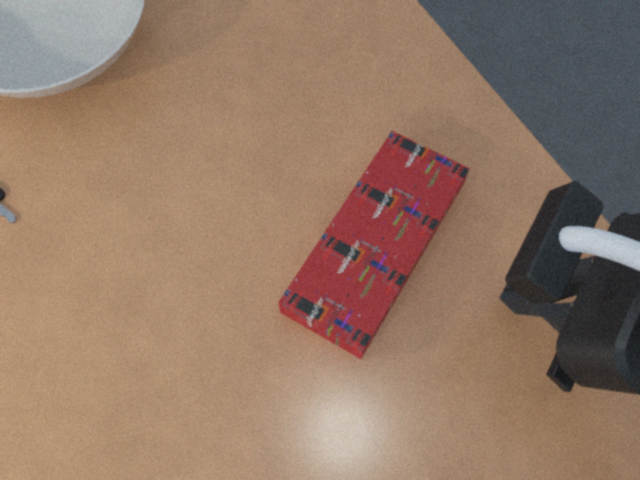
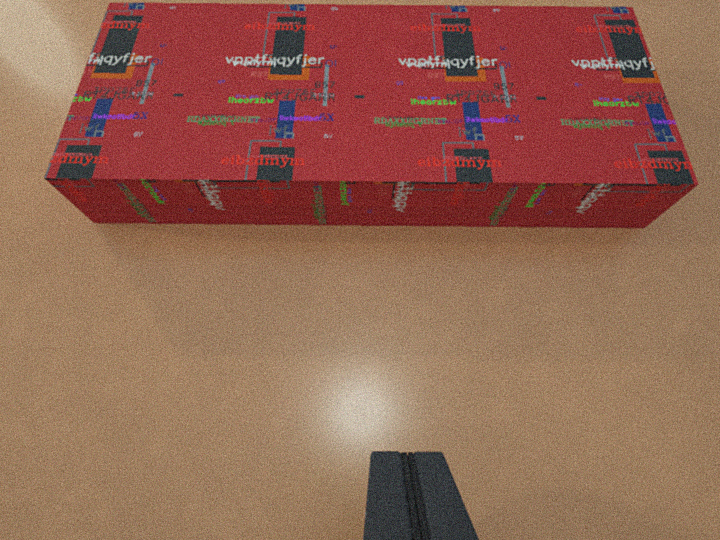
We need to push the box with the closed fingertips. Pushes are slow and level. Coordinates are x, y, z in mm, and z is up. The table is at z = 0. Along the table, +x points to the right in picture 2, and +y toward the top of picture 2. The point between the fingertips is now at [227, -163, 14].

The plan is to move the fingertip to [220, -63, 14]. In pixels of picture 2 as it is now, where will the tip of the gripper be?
[367, 125]

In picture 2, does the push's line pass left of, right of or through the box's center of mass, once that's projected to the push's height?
Through it

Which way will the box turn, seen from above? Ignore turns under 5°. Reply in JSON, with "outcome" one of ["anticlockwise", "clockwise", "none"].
{"outcome": "none"}
